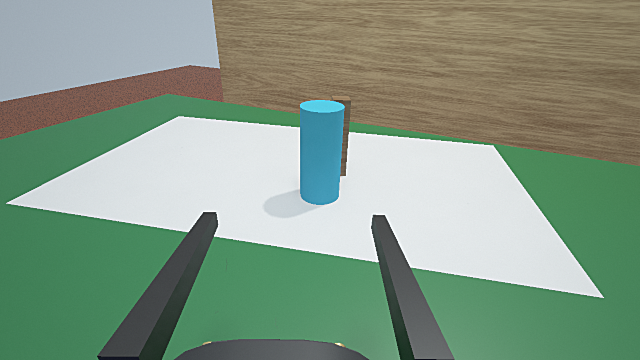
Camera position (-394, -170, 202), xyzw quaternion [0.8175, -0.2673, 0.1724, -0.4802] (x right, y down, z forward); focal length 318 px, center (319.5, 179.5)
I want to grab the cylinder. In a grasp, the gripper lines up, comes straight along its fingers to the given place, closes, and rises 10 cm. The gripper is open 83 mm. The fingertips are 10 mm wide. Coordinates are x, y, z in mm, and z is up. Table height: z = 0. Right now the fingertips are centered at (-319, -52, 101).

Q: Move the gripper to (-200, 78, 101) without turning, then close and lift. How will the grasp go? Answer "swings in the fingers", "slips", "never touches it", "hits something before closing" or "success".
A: slips

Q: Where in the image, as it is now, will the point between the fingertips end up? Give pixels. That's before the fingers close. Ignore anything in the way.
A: (322, 119)
